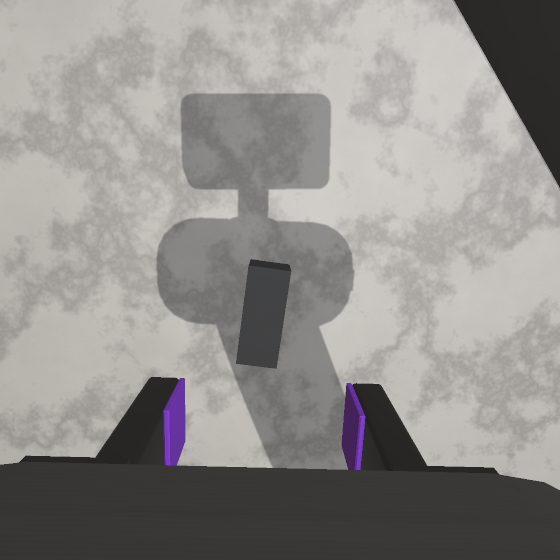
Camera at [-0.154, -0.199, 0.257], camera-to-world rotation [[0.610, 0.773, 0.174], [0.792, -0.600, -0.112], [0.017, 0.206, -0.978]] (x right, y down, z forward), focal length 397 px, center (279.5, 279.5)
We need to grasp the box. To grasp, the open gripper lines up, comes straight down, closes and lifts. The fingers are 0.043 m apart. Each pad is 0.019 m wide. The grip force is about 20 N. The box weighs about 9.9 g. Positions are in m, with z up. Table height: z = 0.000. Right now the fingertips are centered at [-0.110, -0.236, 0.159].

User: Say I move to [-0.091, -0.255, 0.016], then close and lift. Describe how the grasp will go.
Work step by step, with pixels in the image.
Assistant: Open fingertips: [230, 329] and [297, 331]
Their height above the table: 0.016 m
Way in: clear.
The fingers overlap it by 0.009 m from their tips.
Width at the pads: 0.026 m
Once gripped, the pads press on it head-on.
Weight: about 9.9 g
Center of mass: [263, 312], 0.010 m horizontally from the middle of where it's gripped
The pads can hold that.
Answer: It's held firmly, and lifts cleanly.

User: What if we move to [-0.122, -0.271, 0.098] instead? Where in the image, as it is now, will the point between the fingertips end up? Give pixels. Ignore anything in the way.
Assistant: [185, 360]

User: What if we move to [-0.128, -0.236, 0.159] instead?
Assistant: [222, 362]

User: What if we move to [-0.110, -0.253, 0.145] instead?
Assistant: [223, 418]

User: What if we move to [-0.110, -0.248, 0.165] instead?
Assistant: [229, 448]

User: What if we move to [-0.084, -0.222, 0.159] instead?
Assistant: [361, 448]

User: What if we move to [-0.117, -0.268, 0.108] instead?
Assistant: [194, 374]

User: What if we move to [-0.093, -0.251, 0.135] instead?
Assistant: [262, 433]

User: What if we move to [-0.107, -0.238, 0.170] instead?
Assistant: [265, 447]
